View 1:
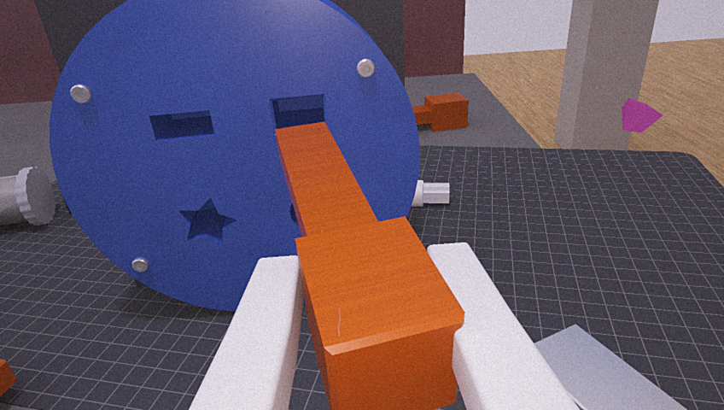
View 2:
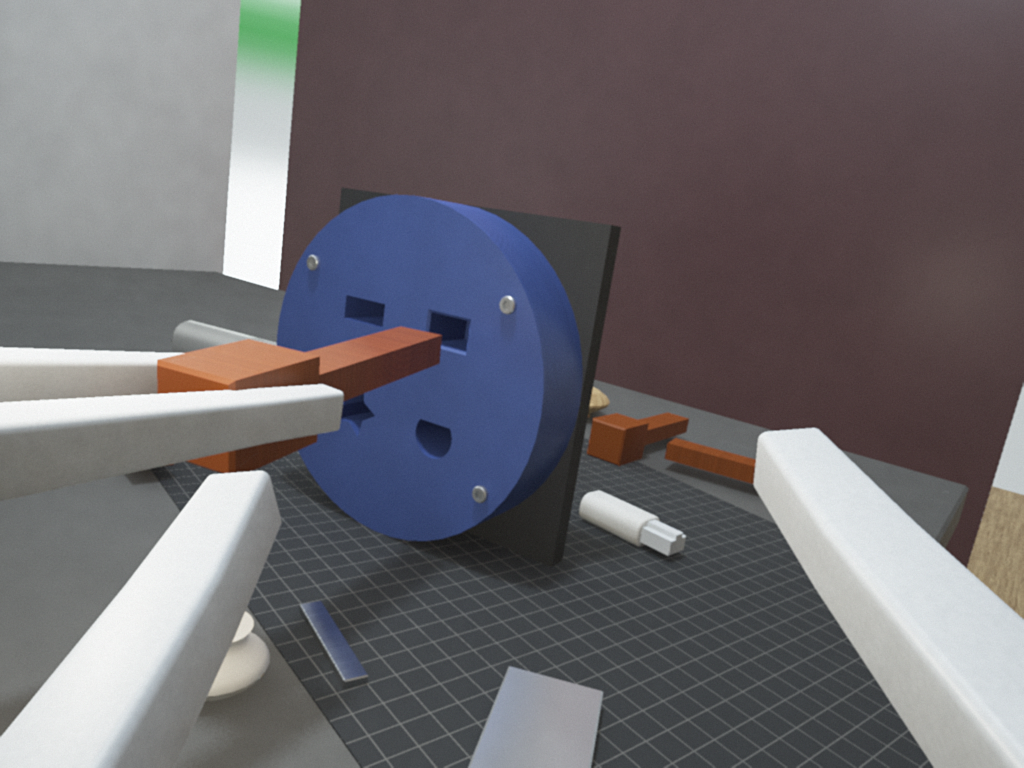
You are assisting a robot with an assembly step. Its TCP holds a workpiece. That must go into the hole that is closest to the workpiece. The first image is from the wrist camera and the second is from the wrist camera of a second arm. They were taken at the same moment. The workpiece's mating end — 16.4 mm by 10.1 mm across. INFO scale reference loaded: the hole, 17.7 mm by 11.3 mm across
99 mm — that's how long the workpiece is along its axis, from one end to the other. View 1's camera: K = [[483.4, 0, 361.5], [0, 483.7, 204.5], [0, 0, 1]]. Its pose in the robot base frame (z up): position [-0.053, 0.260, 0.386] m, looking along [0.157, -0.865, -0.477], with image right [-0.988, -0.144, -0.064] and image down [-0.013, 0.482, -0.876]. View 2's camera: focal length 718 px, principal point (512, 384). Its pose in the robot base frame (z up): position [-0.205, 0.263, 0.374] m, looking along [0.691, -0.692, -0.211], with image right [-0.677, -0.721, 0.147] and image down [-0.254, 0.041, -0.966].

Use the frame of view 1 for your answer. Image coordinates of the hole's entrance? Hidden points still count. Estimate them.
(299, 114)
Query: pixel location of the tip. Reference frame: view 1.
(301, 138)
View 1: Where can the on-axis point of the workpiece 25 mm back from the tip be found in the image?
(315, 174)
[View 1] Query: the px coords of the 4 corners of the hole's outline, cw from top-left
(271, 101), (322, 96), (325, 127), (276, 132)
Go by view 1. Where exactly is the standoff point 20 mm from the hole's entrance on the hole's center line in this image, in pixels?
(299, 133)
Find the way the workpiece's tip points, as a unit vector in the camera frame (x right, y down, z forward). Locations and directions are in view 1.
[-0.27, -0.52, 0.81]
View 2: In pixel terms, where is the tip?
(420, 344)
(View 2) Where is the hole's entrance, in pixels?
(446, 332)
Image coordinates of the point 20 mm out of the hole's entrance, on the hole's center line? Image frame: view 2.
(411, 334)
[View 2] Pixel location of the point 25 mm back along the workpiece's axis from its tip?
(379, 358)
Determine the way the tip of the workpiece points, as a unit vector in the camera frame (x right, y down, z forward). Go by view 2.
[0.40, -0.22, 0.89]
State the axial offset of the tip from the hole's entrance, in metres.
0.015
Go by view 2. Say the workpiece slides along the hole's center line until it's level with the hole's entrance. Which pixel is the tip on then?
(446, 342)
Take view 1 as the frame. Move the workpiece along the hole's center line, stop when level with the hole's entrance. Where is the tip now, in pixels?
(301, 124)
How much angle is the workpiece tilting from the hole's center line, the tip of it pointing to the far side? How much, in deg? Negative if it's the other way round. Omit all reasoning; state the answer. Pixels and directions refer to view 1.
-4
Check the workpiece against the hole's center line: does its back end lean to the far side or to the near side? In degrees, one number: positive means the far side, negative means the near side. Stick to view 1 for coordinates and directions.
4
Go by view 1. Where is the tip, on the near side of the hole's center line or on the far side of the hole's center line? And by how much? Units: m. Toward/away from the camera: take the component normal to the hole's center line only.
0.004 m to the far side
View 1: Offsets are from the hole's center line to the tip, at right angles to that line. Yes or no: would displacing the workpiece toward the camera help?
Yes
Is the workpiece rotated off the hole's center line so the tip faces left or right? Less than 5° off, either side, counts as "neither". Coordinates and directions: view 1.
Left
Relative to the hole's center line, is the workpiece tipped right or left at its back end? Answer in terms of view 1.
Right
